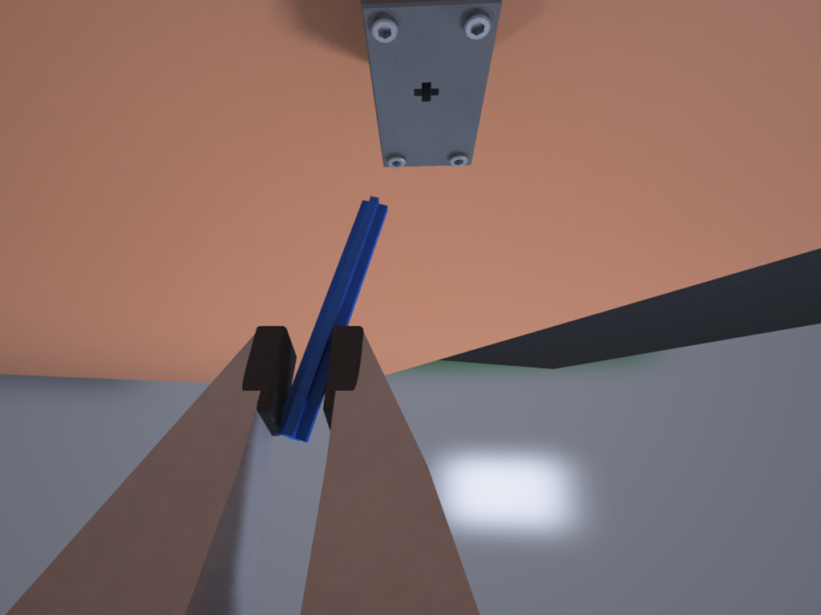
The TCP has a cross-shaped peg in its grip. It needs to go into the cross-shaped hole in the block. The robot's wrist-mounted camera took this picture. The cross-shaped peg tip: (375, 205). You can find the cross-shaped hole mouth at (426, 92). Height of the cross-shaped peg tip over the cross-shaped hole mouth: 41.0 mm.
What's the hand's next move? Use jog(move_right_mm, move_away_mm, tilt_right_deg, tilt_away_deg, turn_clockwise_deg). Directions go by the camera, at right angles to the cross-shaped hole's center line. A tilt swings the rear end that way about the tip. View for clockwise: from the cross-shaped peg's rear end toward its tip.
jog(14.7, 3.6, 15, 9, -2)

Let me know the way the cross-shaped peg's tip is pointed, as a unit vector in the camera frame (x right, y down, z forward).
[0.26, -0.88, 0.40]

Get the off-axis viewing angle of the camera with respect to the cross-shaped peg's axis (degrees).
54

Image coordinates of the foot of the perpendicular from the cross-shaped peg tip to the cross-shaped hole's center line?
(428, 211)

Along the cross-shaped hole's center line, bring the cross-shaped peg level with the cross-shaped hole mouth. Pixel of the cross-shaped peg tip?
(377, 83)

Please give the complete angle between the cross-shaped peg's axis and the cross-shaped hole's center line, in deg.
17
